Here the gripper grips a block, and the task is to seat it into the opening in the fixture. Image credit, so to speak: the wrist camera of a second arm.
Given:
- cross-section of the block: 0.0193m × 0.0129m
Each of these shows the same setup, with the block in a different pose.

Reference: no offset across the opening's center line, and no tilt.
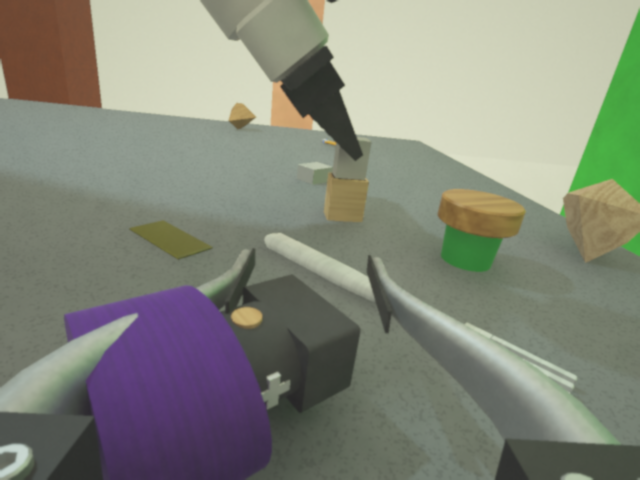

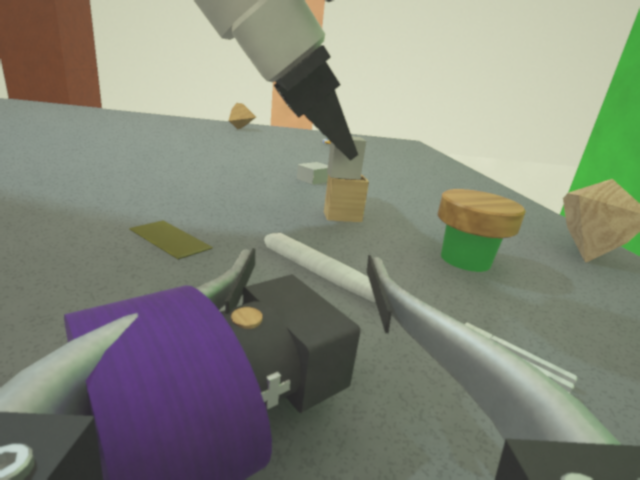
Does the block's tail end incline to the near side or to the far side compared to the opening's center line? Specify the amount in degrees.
0.0°
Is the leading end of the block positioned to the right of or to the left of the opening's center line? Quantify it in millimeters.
3.2 mm left
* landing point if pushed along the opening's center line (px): (343, 176)

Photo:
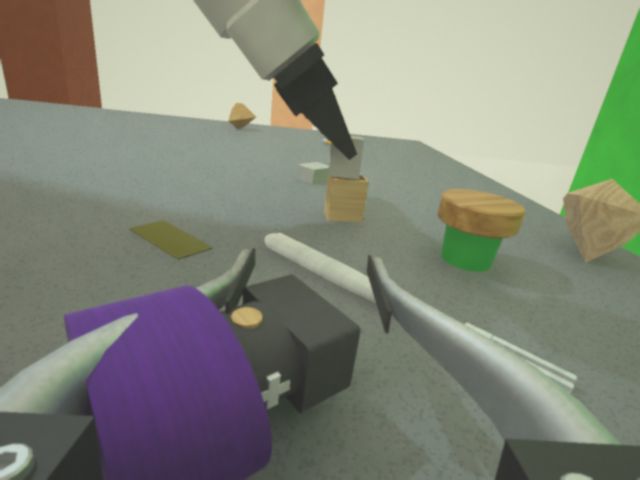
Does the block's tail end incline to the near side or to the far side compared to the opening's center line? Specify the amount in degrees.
2.0° to the far side
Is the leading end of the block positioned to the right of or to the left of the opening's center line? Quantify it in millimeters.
3.3 mm left
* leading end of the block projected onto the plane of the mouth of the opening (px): (343, 176)

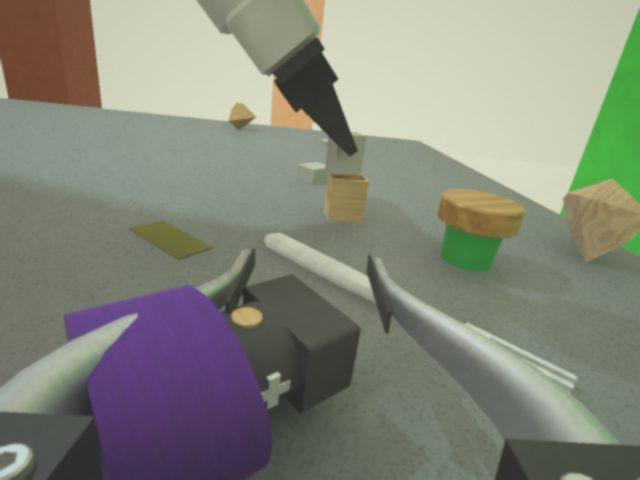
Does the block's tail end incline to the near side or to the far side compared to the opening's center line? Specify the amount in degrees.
0.0°
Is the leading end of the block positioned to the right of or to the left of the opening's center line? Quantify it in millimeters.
4.1 mm left
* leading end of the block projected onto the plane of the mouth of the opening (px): (342, 176)

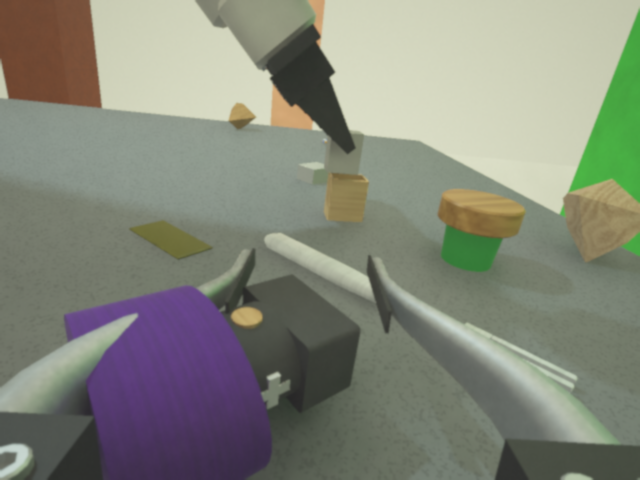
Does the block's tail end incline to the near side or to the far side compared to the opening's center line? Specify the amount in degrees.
0.0°
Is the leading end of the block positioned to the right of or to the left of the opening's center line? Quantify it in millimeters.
5.3 mm left
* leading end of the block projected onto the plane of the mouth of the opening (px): (339, 178)

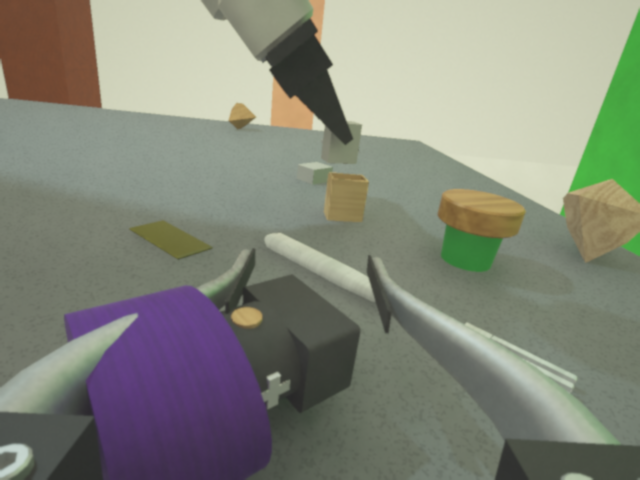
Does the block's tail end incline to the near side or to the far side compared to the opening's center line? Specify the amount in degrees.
0.0°
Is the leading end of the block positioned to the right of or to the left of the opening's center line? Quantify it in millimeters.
7.6 mm left
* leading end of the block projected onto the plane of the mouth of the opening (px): (336, 175)

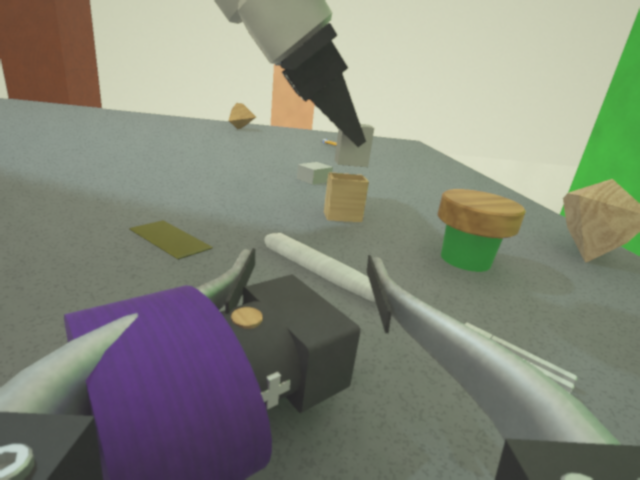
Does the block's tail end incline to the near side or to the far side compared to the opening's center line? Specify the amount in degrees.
0.0°
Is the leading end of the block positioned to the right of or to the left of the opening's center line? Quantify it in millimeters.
0.5 mm right
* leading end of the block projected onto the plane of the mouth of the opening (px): (349, 176)

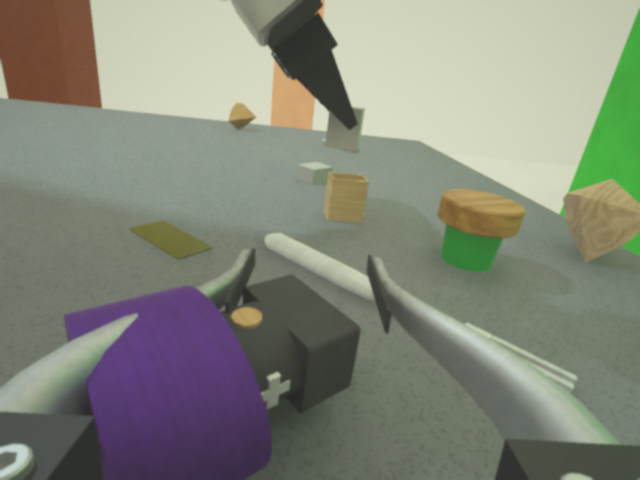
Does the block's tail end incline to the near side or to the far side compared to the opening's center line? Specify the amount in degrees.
0.0°
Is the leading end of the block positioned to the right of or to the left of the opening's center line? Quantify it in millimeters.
6.4 mm left
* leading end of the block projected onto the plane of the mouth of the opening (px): (338, 176)
